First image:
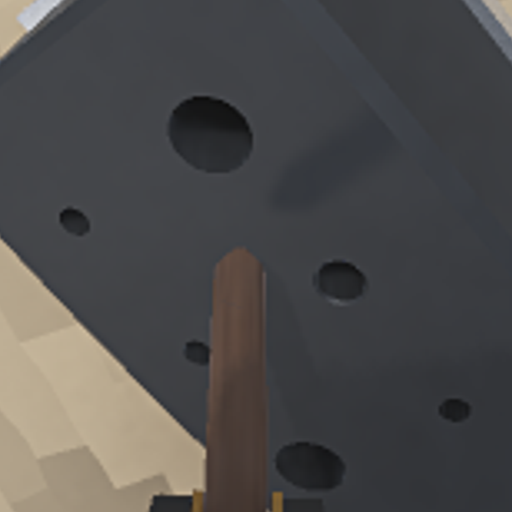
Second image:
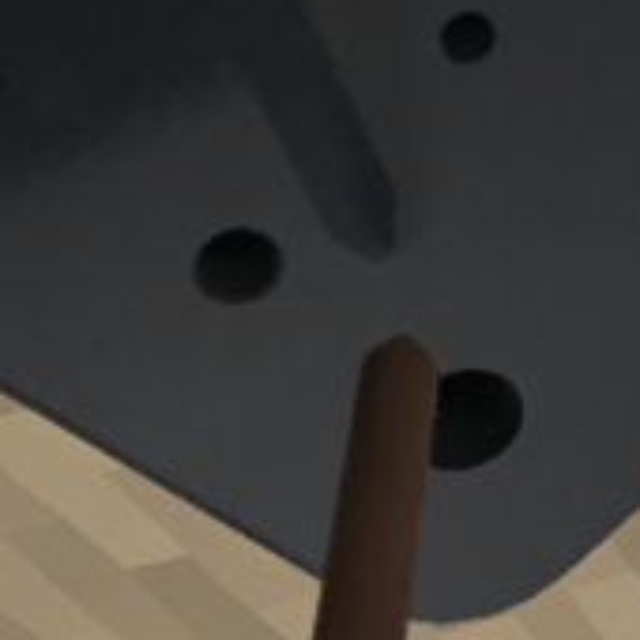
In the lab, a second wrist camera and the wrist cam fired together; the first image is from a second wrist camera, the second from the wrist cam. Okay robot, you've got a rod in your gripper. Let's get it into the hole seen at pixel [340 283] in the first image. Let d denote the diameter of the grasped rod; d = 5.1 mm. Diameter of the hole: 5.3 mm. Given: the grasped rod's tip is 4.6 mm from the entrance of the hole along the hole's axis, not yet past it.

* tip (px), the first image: (239, 254)
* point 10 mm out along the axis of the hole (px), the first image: (319, 344)
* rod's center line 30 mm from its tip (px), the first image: (235, 489)
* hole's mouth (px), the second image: (238, 266)
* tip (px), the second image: (403, 347)
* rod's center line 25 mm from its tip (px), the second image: (363, 608)
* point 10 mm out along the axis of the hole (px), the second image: (258, 354)
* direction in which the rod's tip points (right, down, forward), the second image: [0.02, -0.50, 0.87]
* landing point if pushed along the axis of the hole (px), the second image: (390, 307)
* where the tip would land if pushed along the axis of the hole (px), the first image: (252, 228)
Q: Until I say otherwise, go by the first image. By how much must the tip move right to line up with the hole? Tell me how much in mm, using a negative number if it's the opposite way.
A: 10.8
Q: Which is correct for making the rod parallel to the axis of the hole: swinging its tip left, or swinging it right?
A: right
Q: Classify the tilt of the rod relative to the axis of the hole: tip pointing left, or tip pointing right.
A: left
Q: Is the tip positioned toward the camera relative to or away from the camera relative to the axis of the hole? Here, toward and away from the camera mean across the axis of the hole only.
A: toward
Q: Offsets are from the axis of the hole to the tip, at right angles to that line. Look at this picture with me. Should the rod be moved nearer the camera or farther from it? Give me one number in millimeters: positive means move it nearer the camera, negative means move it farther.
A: -2.5 mm
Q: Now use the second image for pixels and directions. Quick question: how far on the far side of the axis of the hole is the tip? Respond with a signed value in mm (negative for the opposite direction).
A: 6.6
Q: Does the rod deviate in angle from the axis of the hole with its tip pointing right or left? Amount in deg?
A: right, 15°
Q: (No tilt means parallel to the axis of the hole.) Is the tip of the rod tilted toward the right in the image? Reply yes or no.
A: yes
